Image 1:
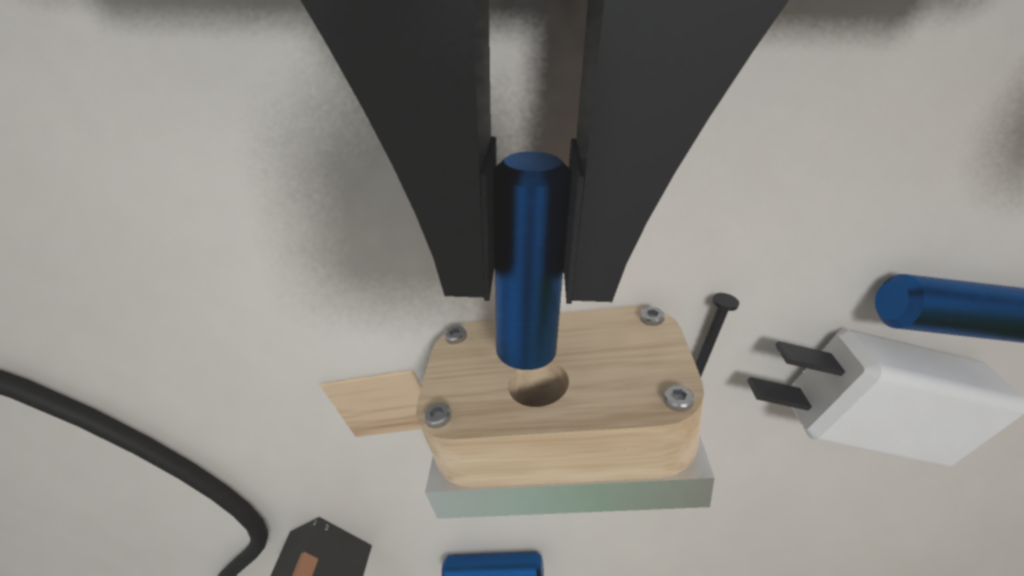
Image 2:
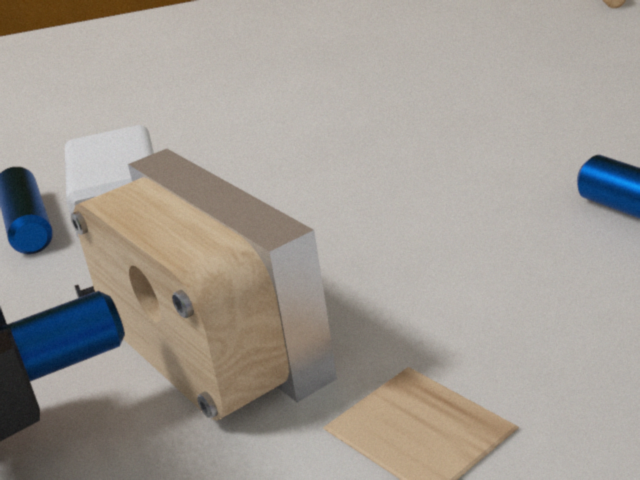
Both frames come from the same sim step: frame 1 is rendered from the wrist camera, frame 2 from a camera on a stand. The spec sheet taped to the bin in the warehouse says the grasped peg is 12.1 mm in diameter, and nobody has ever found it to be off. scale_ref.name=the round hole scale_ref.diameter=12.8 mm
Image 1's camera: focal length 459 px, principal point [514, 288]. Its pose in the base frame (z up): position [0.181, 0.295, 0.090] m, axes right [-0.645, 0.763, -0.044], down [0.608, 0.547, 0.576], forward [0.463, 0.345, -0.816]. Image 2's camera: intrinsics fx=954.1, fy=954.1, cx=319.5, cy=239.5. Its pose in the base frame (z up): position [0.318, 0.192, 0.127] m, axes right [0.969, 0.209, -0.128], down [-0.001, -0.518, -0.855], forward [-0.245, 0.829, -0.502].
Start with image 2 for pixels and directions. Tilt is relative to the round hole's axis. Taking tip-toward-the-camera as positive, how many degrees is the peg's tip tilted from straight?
8.3 degrees
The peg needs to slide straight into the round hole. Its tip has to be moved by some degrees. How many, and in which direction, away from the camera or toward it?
8.3 degrees, away from the camera.
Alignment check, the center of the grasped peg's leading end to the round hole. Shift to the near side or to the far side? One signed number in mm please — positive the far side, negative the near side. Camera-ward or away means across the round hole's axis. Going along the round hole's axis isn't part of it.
0.8
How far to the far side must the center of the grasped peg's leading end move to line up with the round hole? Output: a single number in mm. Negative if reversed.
0.8
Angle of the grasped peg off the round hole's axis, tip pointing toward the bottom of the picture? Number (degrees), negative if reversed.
5.0
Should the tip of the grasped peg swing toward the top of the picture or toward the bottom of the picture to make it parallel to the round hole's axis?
Up
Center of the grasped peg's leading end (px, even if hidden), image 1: [525, 354]
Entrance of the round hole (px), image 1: [538, 382]
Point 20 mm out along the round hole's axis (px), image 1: [524, 307]
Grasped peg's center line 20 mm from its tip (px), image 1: [528, 271]
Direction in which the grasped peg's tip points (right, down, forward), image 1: [-0.01, 0.82, 0.57]
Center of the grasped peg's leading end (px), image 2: [116, 315]
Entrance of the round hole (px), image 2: [144, 293]
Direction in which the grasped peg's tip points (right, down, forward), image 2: [0.88, -0.33, 0.34]
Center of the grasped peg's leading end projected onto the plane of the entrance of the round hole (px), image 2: [149, 300]
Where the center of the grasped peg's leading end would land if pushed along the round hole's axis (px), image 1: [531, 380]
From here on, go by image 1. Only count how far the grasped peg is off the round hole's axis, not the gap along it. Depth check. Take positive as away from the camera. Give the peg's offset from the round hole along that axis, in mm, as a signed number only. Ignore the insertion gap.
+1.1
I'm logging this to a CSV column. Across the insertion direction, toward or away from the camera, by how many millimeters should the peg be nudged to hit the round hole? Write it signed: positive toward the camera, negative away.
1.1
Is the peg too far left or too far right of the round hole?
left
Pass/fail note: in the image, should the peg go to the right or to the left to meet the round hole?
To the right
